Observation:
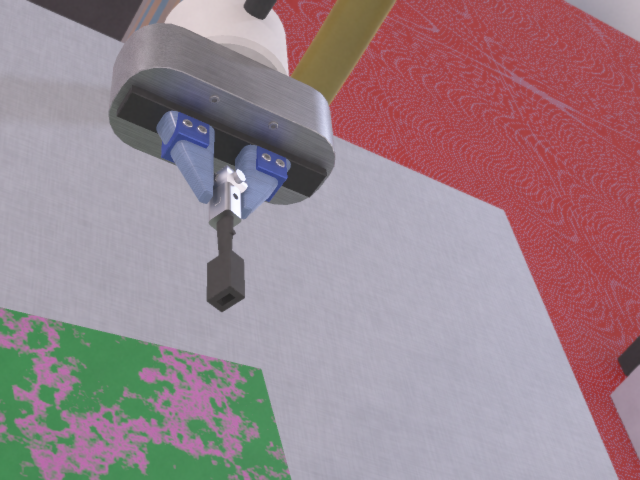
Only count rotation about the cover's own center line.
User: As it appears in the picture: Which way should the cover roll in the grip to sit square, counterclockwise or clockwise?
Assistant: Counterclockwise

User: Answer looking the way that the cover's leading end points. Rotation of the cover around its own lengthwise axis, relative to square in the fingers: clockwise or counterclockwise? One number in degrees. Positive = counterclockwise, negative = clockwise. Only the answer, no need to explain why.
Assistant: 20

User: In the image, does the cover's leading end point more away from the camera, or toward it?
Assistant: Toward
